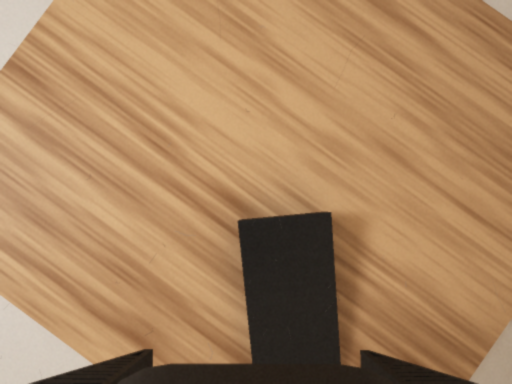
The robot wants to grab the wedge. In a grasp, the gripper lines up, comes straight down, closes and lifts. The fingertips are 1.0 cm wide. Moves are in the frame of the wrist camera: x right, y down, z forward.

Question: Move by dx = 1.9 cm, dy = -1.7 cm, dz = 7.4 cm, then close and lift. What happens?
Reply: The fingers miss it, and close on air.

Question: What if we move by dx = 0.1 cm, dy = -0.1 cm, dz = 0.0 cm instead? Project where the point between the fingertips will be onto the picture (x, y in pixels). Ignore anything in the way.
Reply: (259, 360)

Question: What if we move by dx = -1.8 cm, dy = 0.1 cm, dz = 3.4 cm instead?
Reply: (219, 332)
